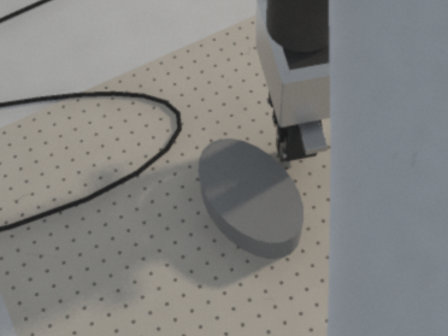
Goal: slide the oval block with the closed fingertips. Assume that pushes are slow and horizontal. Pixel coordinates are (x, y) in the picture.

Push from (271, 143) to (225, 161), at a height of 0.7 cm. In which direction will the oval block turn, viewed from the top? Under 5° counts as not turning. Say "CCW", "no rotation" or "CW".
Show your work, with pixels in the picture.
In the picture, it goes mostly left.
The center of mass is at (249, 197).
The push's line passes above the center of mass.
Pushing left, above the center of mass, turns it counterclockwise.
Answer: CCW
